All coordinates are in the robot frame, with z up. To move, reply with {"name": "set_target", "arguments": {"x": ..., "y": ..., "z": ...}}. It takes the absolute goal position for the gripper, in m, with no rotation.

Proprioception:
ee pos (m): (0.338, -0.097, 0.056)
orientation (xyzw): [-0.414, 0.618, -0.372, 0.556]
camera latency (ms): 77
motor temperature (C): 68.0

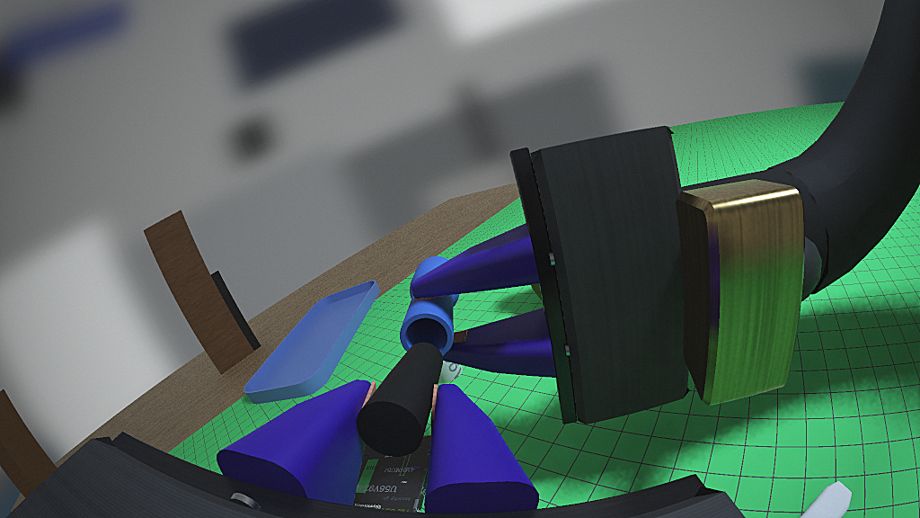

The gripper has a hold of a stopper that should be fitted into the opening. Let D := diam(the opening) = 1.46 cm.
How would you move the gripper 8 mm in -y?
{"name": "set_target", "arguments": {"x": 0.338, "y": -0.105, "z": 0.056}}
